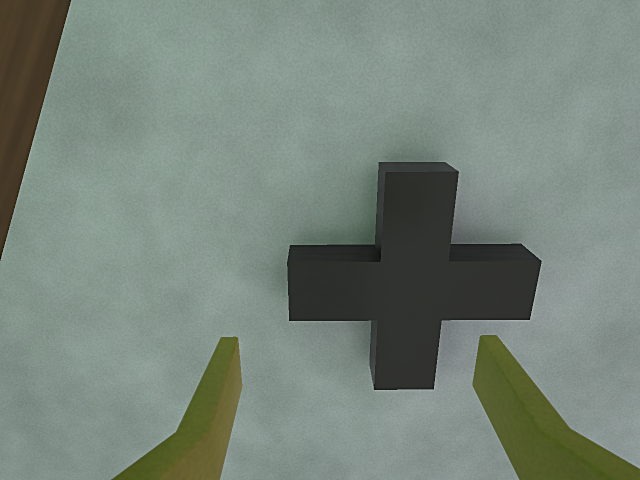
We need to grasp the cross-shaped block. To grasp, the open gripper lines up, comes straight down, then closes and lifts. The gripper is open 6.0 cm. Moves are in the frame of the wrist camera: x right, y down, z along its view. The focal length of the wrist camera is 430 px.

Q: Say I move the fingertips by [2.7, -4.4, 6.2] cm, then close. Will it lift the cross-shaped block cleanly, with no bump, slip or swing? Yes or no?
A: Yes

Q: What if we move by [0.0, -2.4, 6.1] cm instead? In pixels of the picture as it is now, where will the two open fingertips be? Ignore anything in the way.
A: [269, 259] and [419, 258]

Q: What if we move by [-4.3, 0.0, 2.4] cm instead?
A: [114, 341] and [308, 339]

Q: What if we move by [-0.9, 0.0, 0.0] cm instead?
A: [203, 363] and [439, 361]

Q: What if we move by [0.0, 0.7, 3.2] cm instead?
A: [258, 356] and [440, 355]

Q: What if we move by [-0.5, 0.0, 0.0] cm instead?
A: [218, 363] and [454, 361]

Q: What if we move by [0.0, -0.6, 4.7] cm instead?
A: [264, 310] and [429, 309]
